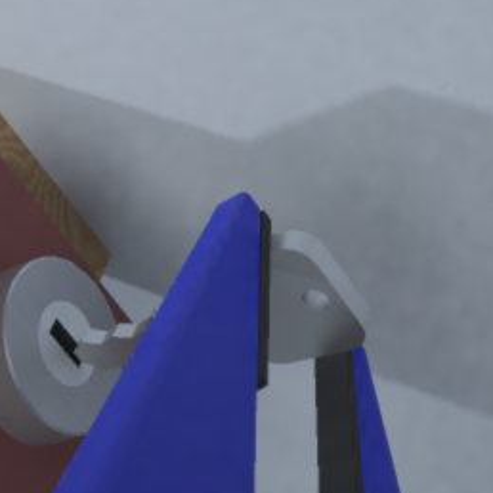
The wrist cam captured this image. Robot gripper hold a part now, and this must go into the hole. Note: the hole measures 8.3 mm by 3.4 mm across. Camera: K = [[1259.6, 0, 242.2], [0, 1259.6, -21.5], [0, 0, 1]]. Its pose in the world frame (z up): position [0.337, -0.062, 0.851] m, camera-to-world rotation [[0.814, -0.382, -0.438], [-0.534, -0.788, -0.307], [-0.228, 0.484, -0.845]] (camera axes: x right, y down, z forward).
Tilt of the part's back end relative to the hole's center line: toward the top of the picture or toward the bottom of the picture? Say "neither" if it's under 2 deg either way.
down

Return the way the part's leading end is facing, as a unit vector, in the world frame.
[-0.99, -0.02, -0.11]

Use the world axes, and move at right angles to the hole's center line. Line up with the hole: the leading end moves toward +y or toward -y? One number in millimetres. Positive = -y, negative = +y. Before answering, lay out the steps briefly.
Move toward the bottom of the picture ≈ -1.8 mm, along [0.00, -0.82, 0.57]
Move away from the viewer ≈ -1.4 mm, along [0.00, -0.57, -0.82]
y: -1.8 × -0.82 + -1.4 × -0.57 = 2.3 mm
Answer: -2.3

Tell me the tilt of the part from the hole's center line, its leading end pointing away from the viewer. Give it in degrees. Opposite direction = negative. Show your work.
If it were straight, the part would be seen about 51° from end-on
It's seen about 46° from end-on
Its back end leans 51 - 46 = 5° toward the viewer, so its leading end points away from the viewer
Answer: 5

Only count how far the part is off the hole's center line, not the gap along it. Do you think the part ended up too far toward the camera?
No

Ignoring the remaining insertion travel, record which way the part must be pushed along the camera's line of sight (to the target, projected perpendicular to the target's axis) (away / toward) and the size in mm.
Toward, 1.4 mm

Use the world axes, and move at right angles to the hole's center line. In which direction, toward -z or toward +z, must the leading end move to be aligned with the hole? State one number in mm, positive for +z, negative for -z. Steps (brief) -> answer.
Move toward the bottom of the picture ≈ -1.8 mm, along [0.00, -0.82, 0.57]
Move away from the viewer ≈ -1.4 mm, along [0.00, -0.57, -0.82]
z: -1.8 × 0.57 + -1.4 × -0.82 = 0.1 mm
Answer: 0.1

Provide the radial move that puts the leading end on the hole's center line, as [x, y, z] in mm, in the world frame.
[0.0, 2.3, 0.1]

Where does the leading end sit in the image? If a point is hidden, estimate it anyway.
(81, 350)

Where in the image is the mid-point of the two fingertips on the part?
(292, 276)

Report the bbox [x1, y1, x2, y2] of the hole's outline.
[48, 317, 85, 368]

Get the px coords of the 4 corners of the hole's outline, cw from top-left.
(56, 317), (85, 353), (78, 368), (48, 332)

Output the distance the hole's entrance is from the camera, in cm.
21.2 cm

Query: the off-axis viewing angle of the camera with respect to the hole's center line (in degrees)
51

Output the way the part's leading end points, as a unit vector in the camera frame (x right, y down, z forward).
[-0.77, 0.34, 0.54]

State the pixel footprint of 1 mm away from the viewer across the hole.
4.0

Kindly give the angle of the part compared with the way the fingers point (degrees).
70

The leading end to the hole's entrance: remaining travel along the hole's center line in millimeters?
1.2 mm

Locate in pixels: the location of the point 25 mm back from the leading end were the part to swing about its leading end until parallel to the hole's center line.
(206, 309)

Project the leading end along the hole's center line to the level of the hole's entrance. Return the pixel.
(75, 352)

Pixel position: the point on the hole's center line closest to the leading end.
(73, 341)
